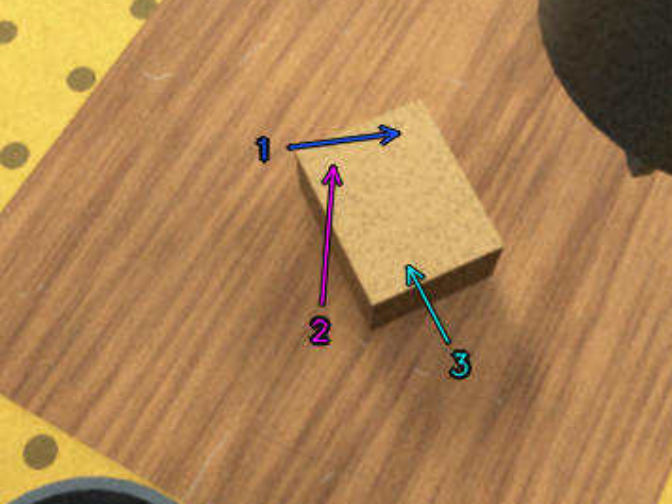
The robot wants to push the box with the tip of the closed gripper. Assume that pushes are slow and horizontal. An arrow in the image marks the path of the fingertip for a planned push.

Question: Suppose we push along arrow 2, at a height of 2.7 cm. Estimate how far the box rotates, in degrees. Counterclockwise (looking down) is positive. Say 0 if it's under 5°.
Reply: -19
